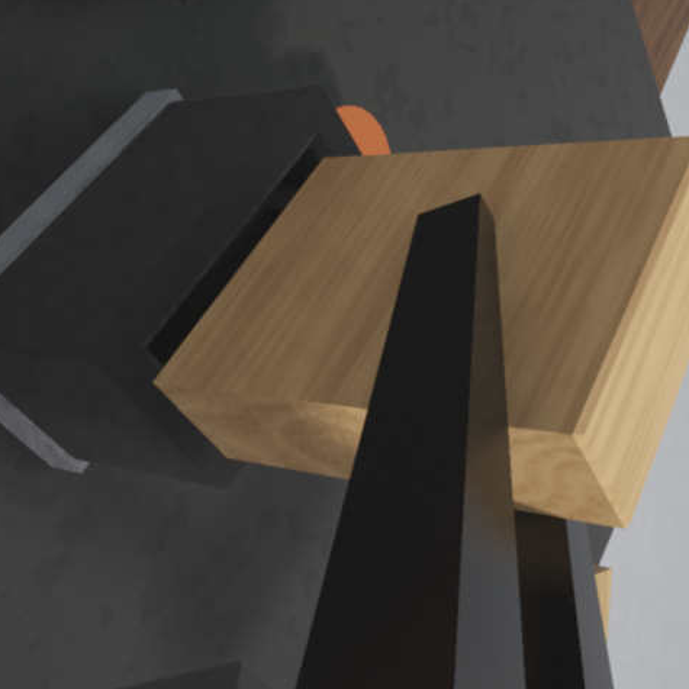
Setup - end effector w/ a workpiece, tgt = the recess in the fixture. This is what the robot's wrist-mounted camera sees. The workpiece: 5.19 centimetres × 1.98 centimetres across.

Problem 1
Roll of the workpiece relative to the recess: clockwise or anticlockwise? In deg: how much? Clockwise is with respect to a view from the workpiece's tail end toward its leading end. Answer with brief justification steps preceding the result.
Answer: Across its leading end, its midline runs from (190, 416) to (344, 201)
Matched to the recess, that would run from (189, 415) to (345, 203)
So it's rolled about 1° anticlockwise
Final answer: Anticlockwise, 1°
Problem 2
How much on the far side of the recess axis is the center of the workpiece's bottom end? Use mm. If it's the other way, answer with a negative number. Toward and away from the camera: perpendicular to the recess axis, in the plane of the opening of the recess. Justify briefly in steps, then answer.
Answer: Leading end at (274, 300), recess at (273, 277)
Gap along the axis ≈ 9.8 mm
Pushed straight in, it lands at (235, 298)
Its miss has a component of 37.0 px nearer to the camera
Scale that way ≈ 4.2 px/mm
Offset = 37.0 / 4.2 = 8.8 mm
Final answer: -8.8
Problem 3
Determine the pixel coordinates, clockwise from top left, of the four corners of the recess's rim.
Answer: (317, 144), (366, 223), (224, 424), (153, 348)
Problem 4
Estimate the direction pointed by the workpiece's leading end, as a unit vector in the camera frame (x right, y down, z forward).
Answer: [-0.85, -0.04, 0.53]
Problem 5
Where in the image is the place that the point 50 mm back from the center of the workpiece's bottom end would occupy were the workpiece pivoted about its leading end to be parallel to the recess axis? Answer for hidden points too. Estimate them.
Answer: (521, 312)
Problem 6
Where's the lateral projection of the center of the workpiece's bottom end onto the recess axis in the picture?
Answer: (311, 279)
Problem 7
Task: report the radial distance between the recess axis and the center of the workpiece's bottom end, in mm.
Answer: 9.7 mm
